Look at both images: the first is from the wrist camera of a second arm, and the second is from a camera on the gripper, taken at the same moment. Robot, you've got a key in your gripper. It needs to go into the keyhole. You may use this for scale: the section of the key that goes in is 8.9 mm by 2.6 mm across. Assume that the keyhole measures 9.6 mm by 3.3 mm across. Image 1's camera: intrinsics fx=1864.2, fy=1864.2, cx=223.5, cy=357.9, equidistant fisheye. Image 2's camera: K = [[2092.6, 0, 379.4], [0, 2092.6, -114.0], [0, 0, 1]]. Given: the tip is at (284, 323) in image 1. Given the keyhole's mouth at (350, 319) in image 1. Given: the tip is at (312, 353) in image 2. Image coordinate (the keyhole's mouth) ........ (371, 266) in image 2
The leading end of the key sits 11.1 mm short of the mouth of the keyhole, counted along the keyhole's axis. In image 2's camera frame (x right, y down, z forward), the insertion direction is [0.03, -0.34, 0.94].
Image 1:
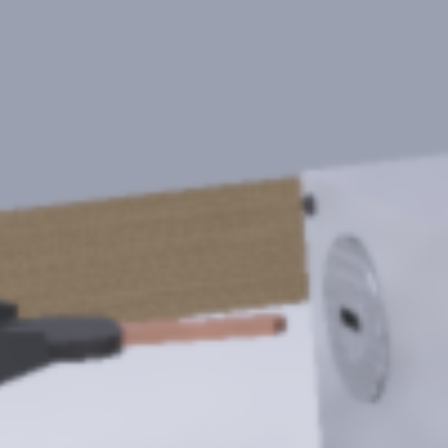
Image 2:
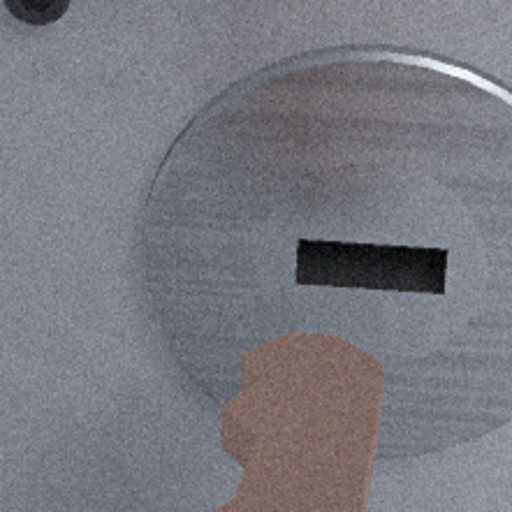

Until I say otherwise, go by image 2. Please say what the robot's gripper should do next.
Swing the key's tail end 3° to the right and 4° further from the camera, pivoting on its tip. Twist it 2° clockwise, as seen from its tail end. Shift the key 3.1 mm to the right. Then guide it straight in.
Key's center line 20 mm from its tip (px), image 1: (172, 330)
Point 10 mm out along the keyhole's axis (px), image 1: (296, 327)
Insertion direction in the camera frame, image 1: [0.96, -0.14, 0.25]
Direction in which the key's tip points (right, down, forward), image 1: [0.97, -0.07, 0.21]
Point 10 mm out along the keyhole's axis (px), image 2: (365, 352)
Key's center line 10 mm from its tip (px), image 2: (292, 443)
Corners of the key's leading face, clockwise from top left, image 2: (290, 331), (335, 334), (334, 374), (289, 371)
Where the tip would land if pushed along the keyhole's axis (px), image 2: (322, 257)
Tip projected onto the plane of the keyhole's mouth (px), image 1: (344, 314)
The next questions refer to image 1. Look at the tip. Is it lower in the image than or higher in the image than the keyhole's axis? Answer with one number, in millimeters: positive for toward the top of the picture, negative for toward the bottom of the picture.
1.1
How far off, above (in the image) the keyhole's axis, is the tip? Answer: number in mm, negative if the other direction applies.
1.1
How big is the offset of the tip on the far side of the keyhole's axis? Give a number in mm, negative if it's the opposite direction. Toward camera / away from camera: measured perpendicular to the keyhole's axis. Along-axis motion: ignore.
2.9
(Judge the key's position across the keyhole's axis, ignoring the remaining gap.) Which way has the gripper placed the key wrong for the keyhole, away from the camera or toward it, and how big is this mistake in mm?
Away from the camera, 2.9 mm.
